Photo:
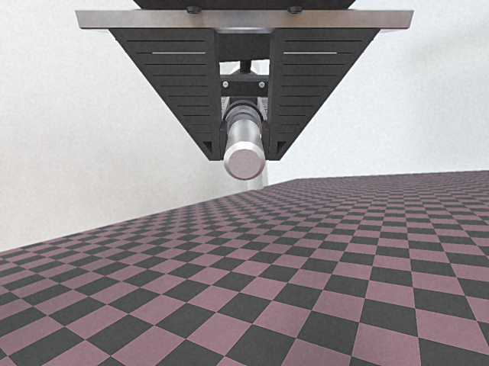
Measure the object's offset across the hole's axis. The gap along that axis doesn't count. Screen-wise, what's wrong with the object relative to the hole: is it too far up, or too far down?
It's too far up on the screen.
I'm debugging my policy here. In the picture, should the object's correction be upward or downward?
Downward
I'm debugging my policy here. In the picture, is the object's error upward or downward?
Upward
